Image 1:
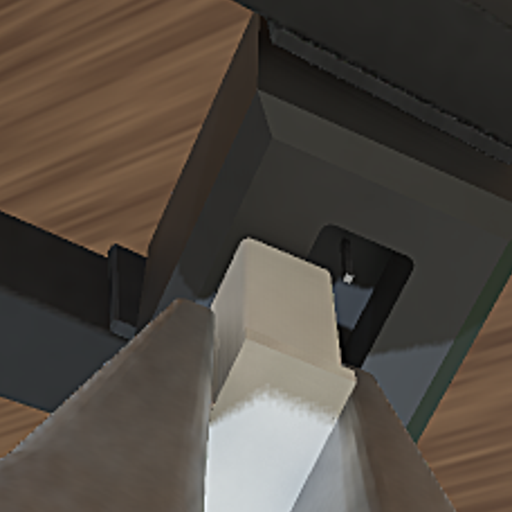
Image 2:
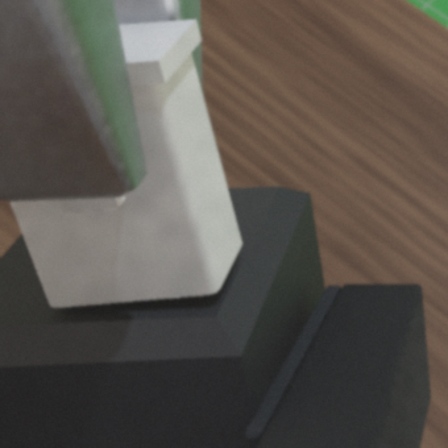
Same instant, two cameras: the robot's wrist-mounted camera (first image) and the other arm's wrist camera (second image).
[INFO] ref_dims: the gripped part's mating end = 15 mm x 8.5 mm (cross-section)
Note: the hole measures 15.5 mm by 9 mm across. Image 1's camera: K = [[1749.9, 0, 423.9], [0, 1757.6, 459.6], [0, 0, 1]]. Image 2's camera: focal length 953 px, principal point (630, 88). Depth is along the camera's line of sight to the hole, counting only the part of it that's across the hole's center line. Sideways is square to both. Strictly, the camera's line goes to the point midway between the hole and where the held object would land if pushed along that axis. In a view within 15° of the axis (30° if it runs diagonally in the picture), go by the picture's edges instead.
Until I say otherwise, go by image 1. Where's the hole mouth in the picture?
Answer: (334, 314)

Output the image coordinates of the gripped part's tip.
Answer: (254, 326)

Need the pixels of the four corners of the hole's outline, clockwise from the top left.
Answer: (325, 220), (418, 260), (343, 402), (252, 366)

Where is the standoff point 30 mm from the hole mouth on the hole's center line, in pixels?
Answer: (346, 495)

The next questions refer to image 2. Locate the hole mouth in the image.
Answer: (138, 247)

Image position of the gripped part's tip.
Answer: (150, 274)

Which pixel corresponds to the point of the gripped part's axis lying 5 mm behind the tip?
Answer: (136, 230)

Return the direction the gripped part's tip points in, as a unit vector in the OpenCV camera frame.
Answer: [0.05, 0.90, 0.43]

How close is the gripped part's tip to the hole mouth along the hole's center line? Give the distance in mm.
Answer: 1 mm

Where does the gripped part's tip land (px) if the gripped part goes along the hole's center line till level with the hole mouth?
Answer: (152, 283)

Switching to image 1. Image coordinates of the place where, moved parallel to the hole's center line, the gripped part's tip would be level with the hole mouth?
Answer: (254, 321)

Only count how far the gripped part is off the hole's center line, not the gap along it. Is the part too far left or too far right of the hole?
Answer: left

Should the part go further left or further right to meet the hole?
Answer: right

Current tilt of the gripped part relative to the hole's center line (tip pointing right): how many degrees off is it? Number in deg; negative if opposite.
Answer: -1

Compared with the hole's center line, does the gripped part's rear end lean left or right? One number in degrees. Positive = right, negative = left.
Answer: 1

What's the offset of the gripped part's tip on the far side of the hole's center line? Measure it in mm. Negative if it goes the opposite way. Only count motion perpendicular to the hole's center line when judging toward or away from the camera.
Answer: 1

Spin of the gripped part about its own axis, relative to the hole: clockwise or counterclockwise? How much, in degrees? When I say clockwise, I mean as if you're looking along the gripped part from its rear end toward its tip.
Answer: 0°

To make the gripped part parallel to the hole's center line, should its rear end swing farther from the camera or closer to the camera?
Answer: Farther

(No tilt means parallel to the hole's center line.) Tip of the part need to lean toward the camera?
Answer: Yes
